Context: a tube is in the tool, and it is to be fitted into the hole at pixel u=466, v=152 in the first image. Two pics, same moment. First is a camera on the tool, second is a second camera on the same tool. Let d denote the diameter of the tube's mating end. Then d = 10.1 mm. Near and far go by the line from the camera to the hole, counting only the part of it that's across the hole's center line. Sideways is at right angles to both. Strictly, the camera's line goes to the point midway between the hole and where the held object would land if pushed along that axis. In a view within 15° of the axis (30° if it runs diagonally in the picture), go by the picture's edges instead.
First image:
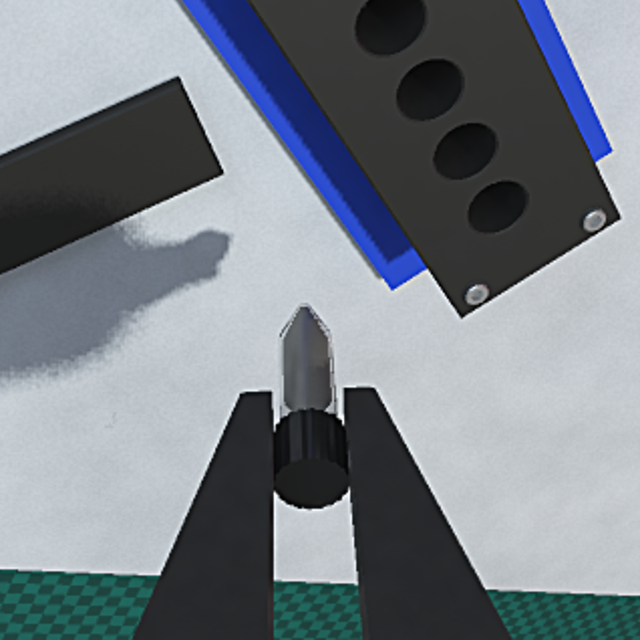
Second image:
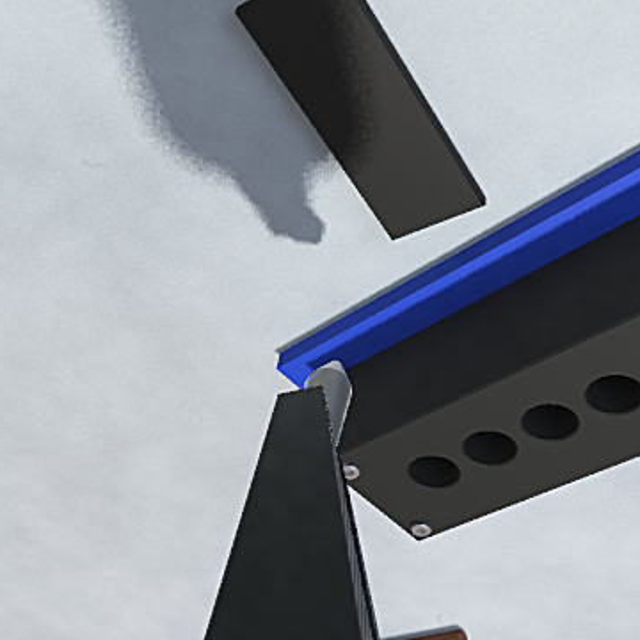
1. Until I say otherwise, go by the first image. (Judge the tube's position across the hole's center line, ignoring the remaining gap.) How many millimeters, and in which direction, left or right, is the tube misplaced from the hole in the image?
41.4 mm, left
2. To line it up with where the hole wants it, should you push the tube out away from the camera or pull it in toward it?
Pull in
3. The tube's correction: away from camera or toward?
Toward the camera.
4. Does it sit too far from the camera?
Yes.
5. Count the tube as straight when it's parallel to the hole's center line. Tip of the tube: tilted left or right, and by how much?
Right by 13.2°
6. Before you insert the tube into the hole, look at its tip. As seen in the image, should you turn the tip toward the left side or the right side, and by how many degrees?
The left side, 13.2 degrees
